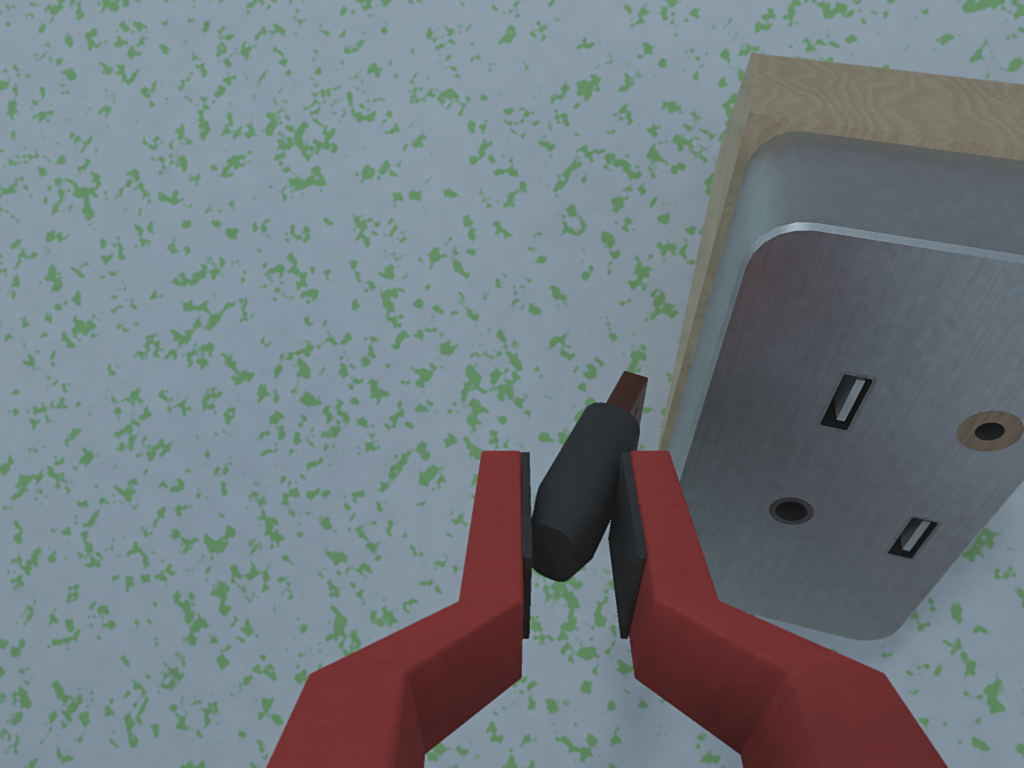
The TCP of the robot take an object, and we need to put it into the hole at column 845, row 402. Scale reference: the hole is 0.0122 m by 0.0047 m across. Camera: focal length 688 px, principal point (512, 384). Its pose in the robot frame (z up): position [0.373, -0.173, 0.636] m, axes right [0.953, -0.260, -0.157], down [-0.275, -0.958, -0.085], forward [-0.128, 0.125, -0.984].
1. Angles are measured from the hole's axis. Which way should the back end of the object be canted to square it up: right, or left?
It should be canted right.

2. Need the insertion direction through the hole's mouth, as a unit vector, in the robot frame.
[0.34, 0.64, -0.69]

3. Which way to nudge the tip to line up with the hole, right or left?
Right

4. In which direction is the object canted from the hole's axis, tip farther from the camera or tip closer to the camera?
Farther

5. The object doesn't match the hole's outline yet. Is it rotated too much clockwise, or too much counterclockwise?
It's rotated too much counterclockwise.

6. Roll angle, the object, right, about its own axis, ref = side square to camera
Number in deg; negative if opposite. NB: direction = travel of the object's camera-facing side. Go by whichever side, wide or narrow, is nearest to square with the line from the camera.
-14

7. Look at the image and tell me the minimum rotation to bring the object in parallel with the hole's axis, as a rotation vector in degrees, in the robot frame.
[4, 6, 8]

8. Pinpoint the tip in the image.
(632, 398)

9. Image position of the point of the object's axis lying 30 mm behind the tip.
(568, 518)

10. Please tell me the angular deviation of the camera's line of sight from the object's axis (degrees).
43°

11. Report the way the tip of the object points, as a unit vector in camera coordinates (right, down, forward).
[0.44, -0.59, 0.68]

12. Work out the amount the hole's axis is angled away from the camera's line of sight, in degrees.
42°

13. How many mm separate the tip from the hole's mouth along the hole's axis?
5.7 mm

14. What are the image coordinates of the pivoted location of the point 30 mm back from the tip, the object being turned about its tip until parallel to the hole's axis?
(604, 531)

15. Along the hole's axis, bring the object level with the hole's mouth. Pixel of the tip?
(636, 378)
